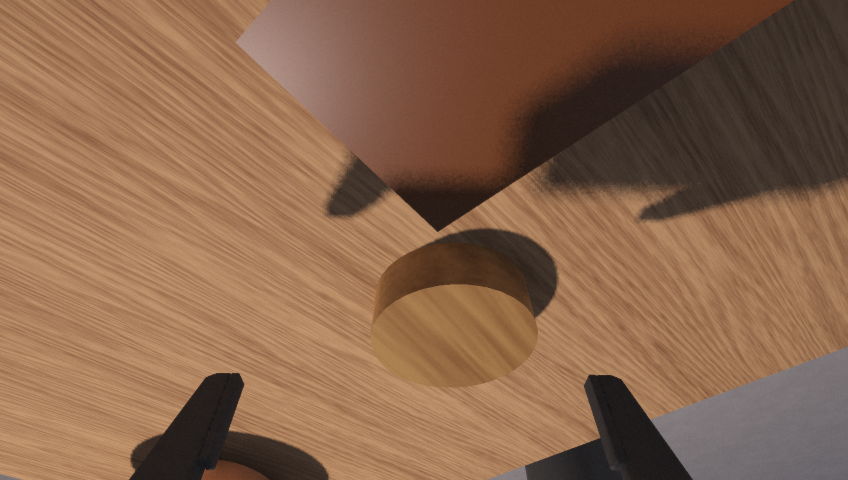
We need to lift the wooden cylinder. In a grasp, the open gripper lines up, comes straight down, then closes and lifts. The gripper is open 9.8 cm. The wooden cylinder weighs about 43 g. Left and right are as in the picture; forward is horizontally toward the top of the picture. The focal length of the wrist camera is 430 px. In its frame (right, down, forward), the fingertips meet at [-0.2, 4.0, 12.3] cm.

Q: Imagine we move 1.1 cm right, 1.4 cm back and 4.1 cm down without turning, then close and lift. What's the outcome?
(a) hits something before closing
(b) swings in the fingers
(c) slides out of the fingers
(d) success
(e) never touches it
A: d

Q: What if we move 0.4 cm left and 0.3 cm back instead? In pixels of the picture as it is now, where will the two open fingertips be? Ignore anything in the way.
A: [229, 383] and [568, 384]

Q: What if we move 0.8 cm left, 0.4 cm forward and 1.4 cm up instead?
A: [189, 419] and [574, 421]
